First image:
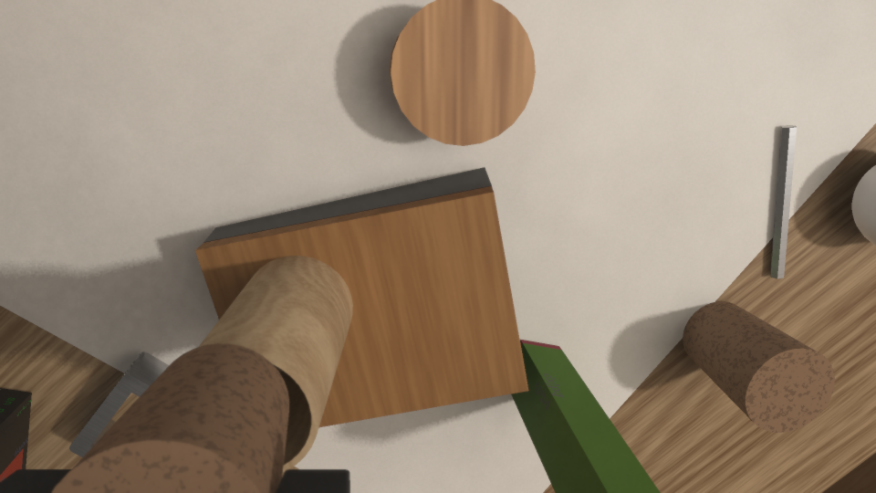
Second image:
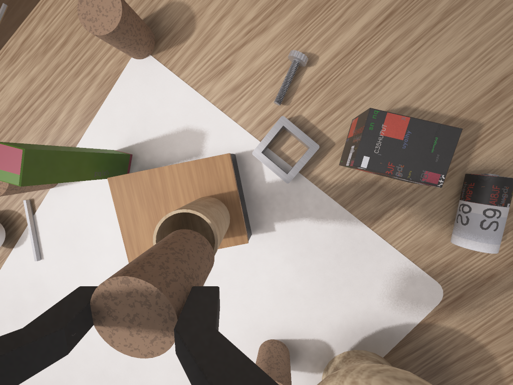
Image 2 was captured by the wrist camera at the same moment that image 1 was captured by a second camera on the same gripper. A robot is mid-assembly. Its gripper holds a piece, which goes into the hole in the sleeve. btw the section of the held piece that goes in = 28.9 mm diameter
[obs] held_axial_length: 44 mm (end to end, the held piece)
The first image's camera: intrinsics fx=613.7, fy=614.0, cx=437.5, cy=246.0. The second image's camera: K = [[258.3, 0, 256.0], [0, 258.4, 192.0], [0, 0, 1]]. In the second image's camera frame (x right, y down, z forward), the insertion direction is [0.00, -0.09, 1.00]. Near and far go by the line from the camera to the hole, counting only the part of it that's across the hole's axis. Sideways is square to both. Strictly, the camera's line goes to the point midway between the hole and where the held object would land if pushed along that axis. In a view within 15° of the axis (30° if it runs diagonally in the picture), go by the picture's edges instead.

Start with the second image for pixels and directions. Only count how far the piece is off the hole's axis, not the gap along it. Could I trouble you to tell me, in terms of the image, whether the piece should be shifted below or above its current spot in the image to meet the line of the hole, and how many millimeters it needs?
Above, 5.5 mm
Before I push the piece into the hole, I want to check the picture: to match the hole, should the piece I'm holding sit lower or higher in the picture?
higher
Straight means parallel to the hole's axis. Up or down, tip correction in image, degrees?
Down 8.3°
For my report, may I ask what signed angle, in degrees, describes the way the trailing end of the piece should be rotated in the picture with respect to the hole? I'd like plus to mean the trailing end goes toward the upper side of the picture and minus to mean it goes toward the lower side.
+8.3°
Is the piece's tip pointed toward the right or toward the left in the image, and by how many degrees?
Toward the right, 8.1°
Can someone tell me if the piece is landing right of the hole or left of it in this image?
It's landing right of it.
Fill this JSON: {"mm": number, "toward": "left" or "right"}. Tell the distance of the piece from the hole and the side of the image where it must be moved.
{"mm": 2.2, "toward": "left"}
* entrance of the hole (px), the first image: (242, 416)
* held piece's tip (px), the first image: (222, 406)
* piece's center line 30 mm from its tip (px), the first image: (184, 488)
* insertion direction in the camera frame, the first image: [0.00, -0.32, 0.95]
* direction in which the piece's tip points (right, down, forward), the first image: [-0.14, -0.18, 0.97]
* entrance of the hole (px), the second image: (185, 241)
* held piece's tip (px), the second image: (187, 255)
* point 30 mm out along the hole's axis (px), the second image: (163, 263)
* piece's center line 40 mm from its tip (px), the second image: (140, 310)
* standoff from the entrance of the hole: 4.5 mm
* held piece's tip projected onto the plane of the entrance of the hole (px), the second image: (190, 252)
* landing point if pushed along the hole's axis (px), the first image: (229, 394)
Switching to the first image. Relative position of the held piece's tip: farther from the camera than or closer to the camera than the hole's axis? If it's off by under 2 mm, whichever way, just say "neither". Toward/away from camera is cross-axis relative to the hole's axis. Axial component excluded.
closer
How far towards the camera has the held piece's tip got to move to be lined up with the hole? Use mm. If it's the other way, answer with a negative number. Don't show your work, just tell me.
-3.7
